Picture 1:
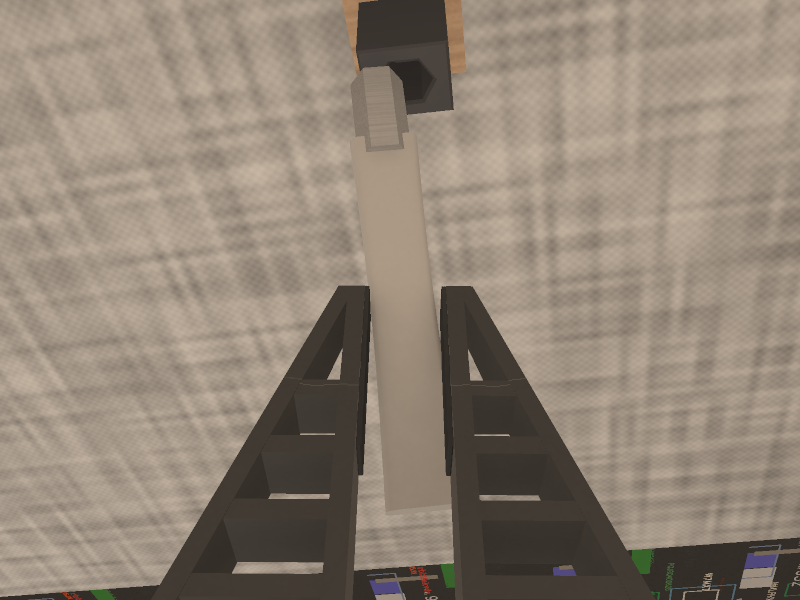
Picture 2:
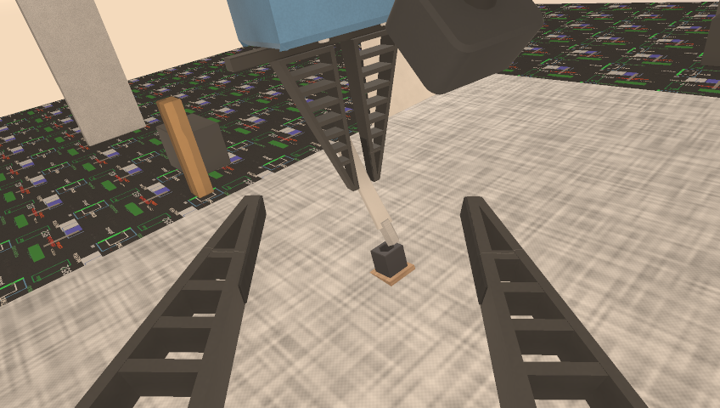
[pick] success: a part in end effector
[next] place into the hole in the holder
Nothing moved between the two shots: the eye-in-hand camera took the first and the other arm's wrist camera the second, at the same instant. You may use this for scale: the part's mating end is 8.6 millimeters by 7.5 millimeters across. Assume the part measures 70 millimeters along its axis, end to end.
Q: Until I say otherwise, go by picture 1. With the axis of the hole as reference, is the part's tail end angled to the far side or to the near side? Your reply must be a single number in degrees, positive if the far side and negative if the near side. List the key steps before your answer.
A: If it were straight, the part would be seen about 34° from end-on
It's seen about 51° from end-on
Its tail end leans 51 - 34 = 17° to the far side, so its tip points to the near side
Final answer: 17

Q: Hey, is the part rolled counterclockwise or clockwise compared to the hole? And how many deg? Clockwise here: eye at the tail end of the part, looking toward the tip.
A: 7 deg clockwise

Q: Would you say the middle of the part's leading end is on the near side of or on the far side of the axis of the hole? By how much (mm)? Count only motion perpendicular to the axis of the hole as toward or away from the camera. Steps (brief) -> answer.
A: Picture 1: tip at (376, 81), hole at (406, 82)
Picture 2: tip at (393, 242), hole at (386, 247)
Let g be the gap along the axis, d the offset away from picture 1's camera, and s the offset to the right in picture 1
s ≈ -5.1 mm
In picture 1 it looks -0.3 mm out along the axis: 0.57 g + 0.82 d + 0.03 s = -0.3
In picture 2 it looks 1.8 mm out along the axis: 0.87 g + 0.45 d - 0.23 s = 1.8
Solving: g = 1.3 mm, d = -1.1 mm
Final answer: 1.1 mm to the near side

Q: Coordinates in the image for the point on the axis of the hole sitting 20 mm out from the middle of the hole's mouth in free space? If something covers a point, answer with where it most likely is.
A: (407, 160)

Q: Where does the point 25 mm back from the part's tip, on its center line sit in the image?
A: (391, 212)

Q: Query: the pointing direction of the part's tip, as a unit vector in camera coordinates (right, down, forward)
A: [-0.11, -0.91, 0.39]

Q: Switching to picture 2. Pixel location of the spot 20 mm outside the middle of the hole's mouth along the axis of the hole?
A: (379, 218)

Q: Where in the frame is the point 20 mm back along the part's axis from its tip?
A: (379, 213)

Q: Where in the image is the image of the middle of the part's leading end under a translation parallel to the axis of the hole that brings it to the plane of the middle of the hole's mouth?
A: (394, 244)

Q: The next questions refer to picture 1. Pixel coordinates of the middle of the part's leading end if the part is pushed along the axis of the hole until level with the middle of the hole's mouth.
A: (376, 76)
